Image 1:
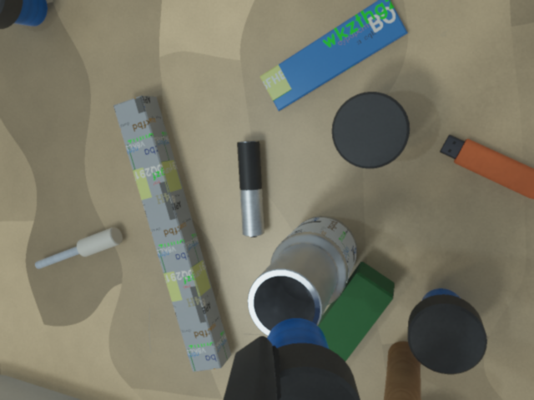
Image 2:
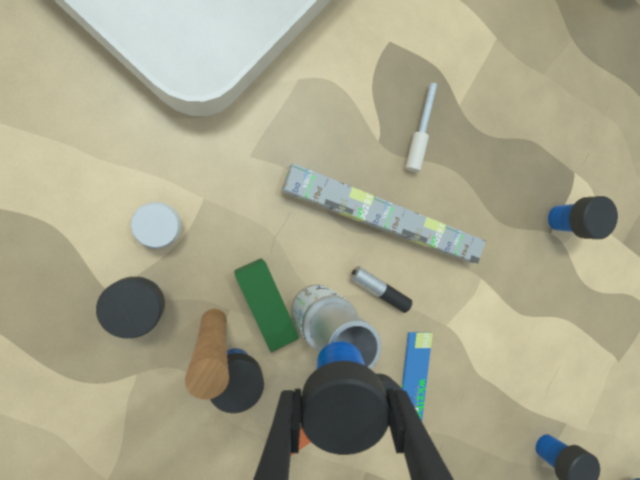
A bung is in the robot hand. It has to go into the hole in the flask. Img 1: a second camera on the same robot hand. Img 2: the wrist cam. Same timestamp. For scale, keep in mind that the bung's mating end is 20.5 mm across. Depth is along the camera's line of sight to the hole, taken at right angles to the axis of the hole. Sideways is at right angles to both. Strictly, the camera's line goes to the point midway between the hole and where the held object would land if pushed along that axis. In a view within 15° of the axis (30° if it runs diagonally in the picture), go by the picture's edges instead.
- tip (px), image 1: [296, 345]
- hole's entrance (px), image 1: [283, 306]
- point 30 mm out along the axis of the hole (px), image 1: [254, 347]
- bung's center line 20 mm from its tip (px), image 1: [300, 386]
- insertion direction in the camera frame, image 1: [0.29, -0.16, 0.94]
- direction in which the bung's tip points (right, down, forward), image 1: [0.00, -0.26, 0.97]
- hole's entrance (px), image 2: [355, 349]
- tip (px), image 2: [339, 361]
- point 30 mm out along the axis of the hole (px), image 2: [384, 378]
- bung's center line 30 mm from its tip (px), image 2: [344, 413]
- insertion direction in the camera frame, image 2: [-0.25, -0.08, 0.97]
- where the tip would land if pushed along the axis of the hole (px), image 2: [332, 353]
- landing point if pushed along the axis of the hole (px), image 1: [303, 331]
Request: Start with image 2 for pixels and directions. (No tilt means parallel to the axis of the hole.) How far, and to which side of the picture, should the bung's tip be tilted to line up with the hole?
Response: 14.1° to the left
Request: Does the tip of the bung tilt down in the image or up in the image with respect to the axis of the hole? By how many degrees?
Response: up, 10.2°
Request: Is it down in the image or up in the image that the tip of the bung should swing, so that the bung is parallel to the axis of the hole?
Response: down
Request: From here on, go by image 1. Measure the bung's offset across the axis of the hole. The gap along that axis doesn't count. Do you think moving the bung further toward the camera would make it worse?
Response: No
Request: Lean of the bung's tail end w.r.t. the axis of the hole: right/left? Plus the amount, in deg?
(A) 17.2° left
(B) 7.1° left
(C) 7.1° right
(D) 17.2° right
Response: D
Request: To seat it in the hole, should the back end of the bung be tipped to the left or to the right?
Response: left
